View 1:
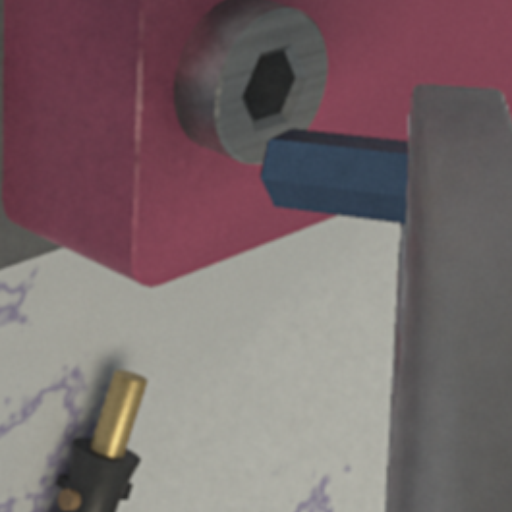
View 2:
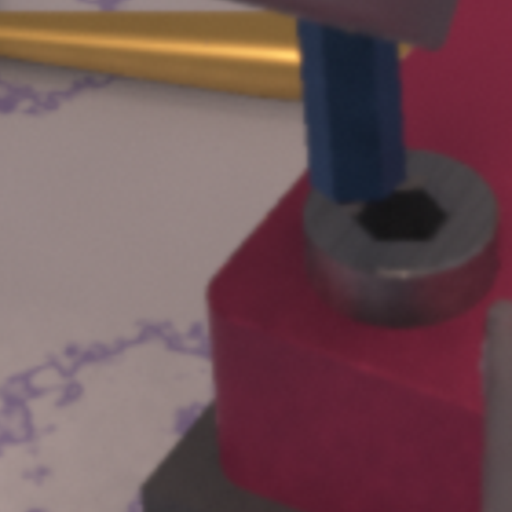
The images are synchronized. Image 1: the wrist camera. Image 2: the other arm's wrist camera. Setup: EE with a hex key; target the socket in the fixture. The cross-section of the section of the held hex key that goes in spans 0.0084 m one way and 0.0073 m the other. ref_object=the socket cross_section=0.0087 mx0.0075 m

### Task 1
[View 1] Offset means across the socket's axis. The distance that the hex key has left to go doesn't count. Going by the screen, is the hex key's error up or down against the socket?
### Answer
The error is down on the screen.
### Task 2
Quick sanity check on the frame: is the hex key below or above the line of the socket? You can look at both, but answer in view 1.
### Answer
Below
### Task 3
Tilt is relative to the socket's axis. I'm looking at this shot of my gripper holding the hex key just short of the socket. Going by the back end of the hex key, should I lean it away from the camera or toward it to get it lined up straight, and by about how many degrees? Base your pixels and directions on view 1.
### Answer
Toward the camera, 5°
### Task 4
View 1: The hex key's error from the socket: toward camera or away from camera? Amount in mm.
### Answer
Toward camera, 9.8 mm.
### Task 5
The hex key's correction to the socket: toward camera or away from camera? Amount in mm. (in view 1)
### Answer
Away from camera, 9.8 mm.
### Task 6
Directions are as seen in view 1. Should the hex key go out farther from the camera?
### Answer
Yes
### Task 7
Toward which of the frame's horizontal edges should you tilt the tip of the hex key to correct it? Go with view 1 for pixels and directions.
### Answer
Toward the top edge
